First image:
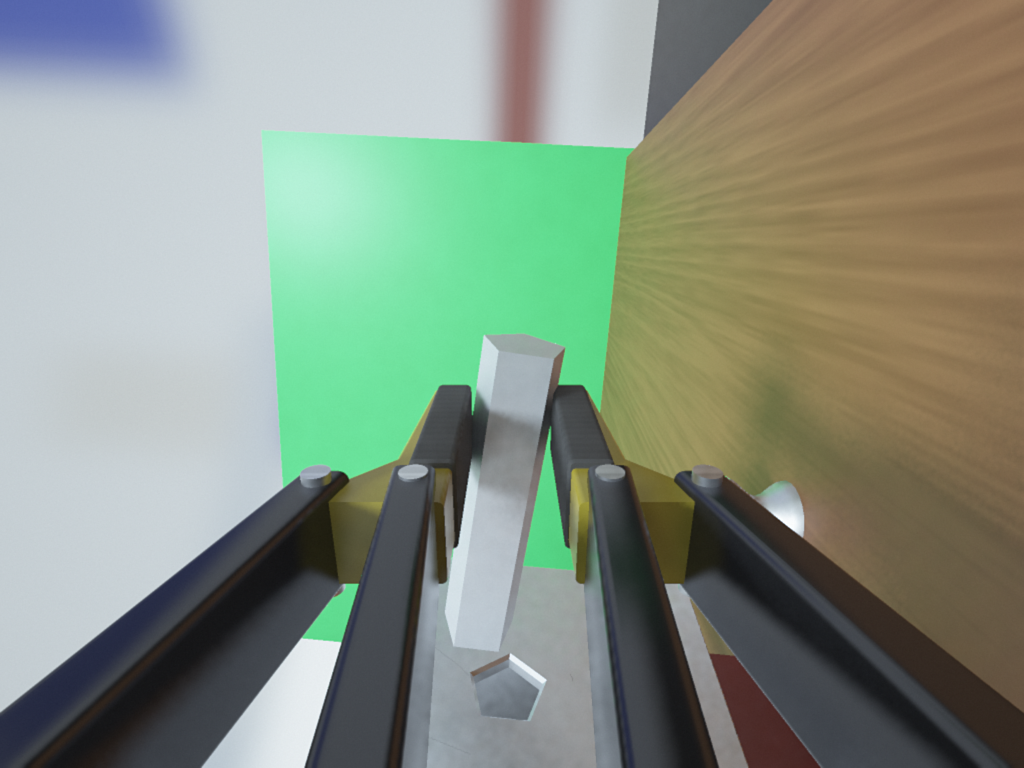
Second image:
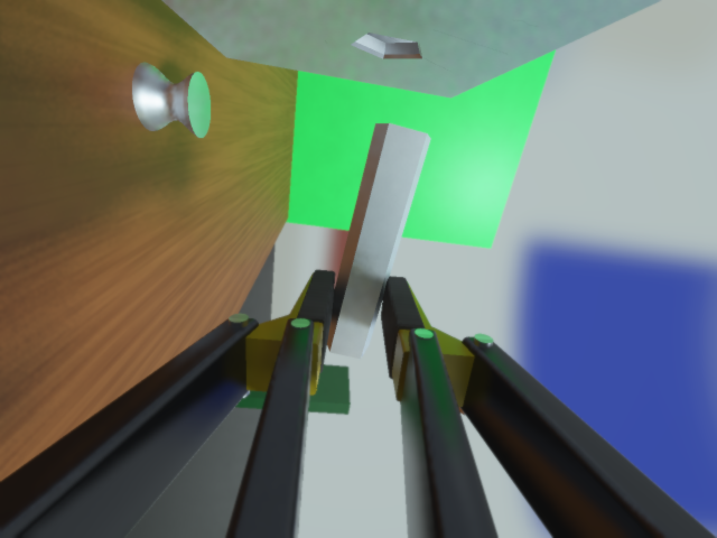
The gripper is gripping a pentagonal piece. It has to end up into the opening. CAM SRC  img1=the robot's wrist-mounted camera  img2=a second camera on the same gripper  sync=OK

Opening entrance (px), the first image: [507, 687]
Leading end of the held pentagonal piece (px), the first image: [478, 624]
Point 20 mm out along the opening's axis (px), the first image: [510, 632]
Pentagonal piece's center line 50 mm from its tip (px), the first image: [505, 464]
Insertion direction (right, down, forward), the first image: [-0.05, 0.94, 0.33]
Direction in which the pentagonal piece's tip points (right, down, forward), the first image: [-0.15, 0.93, 0.32]
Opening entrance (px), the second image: [388, 48]
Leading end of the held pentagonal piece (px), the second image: [404, 130]
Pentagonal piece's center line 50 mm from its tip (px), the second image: [365, 273]
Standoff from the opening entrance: 21.2 mm
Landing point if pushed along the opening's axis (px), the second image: [418, 54]
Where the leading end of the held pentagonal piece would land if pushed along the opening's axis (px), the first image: [475, 683]
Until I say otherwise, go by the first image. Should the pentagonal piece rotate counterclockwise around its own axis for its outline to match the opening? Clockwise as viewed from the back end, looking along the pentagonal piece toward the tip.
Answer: No
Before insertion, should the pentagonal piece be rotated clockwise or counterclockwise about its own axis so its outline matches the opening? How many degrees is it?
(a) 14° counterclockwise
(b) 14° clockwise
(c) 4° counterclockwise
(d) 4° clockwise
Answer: d
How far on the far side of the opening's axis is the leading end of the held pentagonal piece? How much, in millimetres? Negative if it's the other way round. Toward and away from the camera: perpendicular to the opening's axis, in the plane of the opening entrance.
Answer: 0.7
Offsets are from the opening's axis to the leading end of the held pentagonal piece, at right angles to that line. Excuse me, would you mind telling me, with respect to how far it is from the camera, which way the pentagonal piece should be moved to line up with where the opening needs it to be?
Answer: Nearer the camera
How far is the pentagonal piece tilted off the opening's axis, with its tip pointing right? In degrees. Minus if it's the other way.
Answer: -6
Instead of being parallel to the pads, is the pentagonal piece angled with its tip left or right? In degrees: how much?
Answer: Left, 9°
